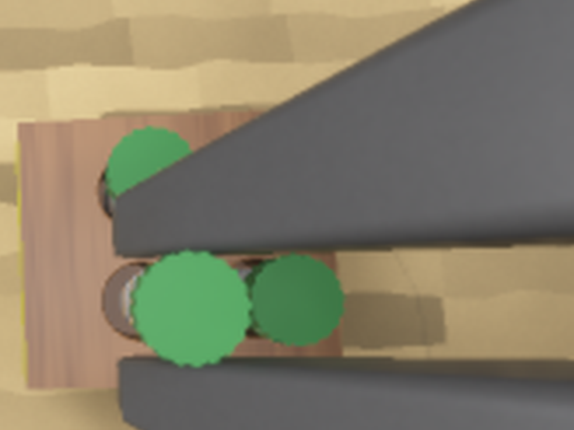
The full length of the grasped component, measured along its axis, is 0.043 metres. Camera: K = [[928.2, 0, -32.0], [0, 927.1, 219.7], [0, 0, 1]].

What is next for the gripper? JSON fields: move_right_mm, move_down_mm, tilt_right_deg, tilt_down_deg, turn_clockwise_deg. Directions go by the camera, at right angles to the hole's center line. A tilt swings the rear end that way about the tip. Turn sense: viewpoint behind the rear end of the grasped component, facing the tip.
{"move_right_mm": -0.9, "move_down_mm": 0.0, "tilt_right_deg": 0, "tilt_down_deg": 0, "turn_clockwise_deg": 0}
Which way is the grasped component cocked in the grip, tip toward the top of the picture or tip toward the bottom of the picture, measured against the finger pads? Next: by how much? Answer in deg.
0°
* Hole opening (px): [142, 301]
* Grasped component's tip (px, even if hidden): [151, 301]
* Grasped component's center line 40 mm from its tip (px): [188, 307]
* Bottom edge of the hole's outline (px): [143, 340]
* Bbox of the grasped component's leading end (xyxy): [123, 273, 180, 329]
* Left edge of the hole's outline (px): [103, 301]
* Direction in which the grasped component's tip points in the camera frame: [0.10, 0.07, 0.99]
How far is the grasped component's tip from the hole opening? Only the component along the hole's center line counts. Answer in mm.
Unclear when looking along the axis: probably 3 to 18 mm. A side view would settle it.
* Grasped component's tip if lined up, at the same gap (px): [145, 302]
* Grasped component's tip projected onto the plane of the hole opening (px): [148, 301]
